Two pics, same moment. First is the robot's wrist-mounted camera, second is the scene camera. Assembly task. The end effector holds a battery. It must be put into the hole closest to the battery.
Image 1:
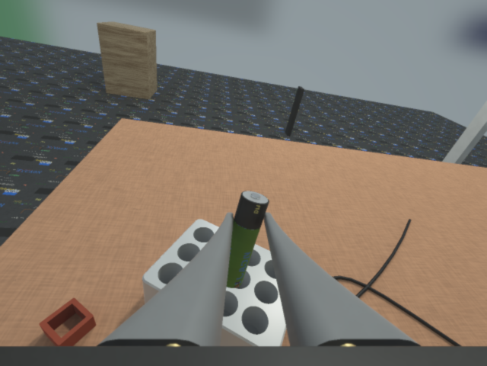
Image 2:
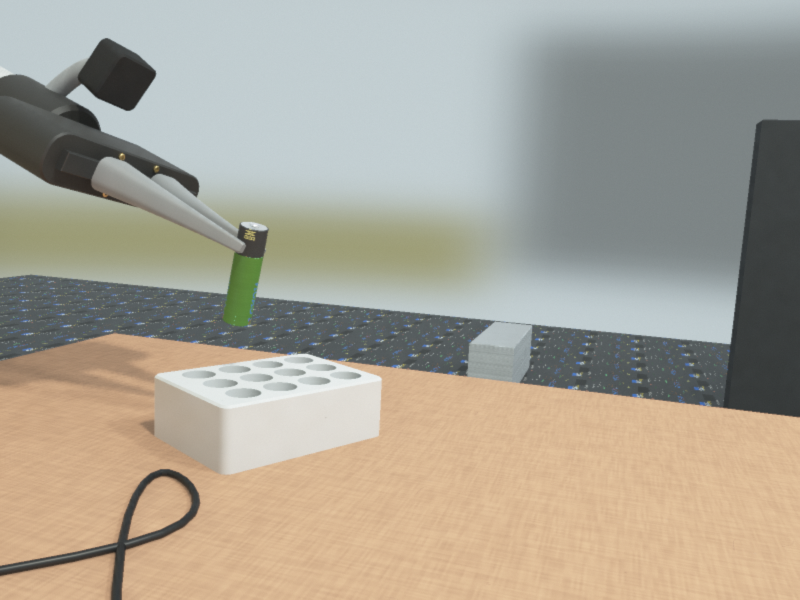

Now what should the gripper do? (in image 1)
Tilt the battery's back end 3° to the left and 15° nearer to the camera, pivoting on its tip. Move the battery 1.1 mm to the right. Then slide it straight in.
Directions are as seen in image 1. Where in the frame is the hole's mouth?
(225, 303)
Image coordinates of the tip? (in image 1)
(229, 278)
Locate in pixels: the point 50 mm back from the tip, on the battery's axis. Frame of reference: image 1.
(248, 217)
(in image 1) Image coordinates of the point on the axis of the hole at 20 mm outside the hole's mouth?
(228, 288)
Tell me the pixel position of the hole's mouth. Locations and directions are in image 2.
(234, 369)
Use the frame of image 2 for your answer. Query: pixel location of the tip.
(236, 320)
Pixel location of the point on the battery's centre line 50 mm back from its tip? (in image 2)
(250, 248)
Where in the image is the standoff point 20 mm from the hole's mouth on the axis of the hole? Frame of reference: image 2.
(235, 339)
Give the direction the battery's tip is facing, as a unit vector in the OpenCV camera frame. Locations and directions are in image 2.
[-0.24, 0.92, 0.31]
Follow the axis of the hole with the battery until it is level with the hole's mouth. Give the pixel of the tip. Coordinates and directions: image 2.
(235, 368)
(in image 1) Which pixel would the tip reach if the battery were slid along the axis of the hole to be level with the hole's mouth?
(223, 303)
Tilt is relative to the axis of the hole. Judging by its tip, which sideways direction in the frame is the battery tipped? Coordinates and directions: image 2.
Left
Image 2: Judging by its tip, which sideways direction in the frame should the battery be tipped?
Right
